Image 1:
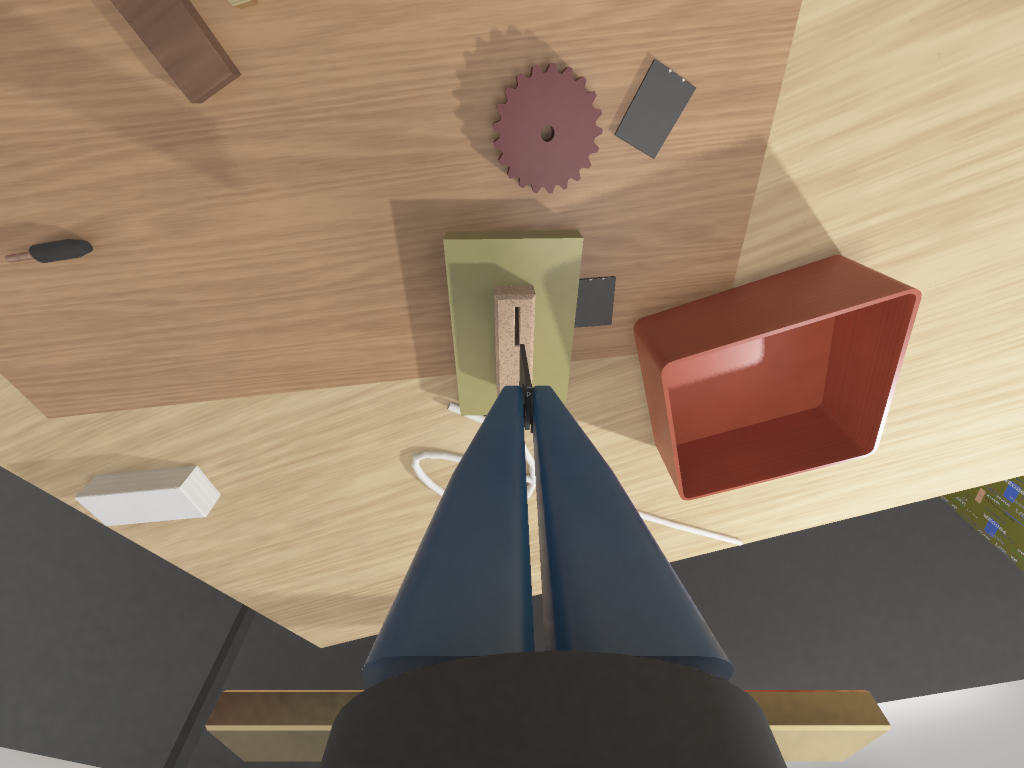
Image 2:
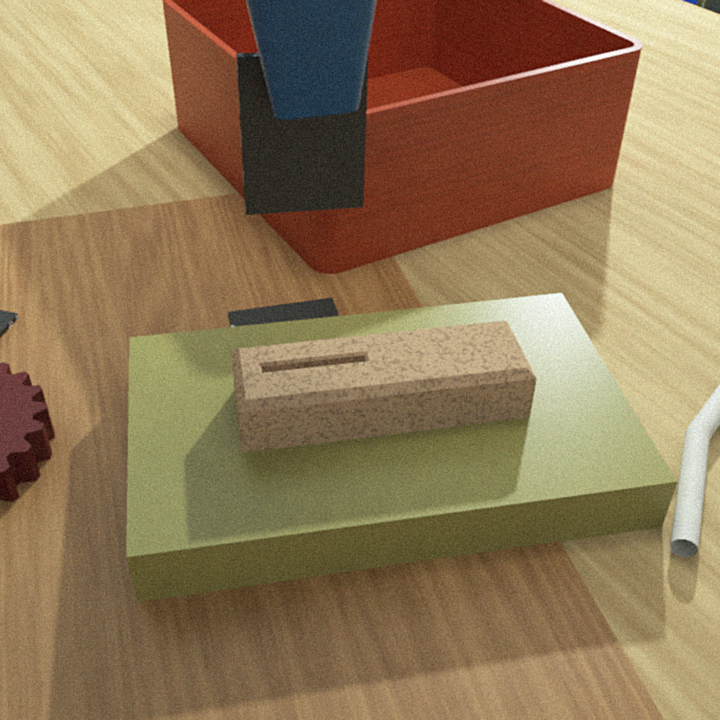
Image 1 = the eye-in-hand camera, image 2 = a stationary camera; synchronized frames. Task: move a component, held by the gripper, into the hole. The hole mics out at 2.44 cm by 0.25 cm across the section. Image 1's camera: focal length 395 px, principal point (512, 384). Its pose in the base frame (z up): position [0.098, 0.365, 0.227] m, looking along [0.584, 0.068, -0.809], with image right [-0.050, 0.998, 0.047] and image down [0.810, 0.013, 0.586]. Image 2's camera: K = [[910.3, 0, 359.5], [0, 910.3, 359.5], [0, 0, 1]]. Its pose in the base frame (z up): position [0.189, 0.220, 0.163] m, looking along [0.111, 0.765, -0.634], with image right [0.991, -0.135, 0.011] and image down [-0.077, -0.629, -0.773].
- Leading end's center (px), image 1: (521, 365)
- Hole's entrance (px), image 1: (517, 327)
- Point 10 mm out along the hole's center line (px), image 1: (518, 335)
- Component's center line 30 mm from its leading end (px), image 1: (527, 406)
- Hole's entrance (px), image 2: (313, 361)
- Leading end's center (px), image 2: (304, 209)
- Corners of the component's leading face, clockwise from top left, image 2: (244, 210), (361, 203), (363, 207), (245, 215)
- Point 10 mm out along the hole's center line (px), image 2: (313, 327)
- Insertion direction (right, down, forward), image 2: [-0.01, 0.77, 0.63]
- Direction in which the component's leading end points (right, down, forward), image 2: [-0.03, 0.79, 0.62]
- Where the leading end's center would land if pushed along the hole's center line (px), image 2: (309, 362)
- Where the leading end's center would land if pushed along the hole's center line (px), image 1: (516, 325)
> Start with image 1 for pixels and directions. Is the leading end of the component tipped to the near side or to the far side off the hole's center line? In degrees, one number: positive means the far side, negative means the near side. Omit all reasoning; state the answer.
-1.3
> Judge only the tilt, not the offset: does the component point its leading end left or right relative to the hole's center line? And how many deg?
Left, 0.9°
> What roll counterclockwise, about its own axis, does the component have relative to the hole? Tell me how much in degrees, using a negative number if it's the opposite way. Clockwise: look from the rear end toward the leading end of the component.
0.0
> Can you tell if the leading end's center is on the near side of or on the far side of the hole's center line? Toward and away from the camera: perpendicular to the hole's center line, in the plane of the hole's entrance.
Near side
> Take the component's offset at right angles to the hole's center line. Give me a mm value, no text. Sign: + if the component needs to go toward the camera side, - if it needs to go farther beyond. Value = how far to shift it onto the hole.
-1.1
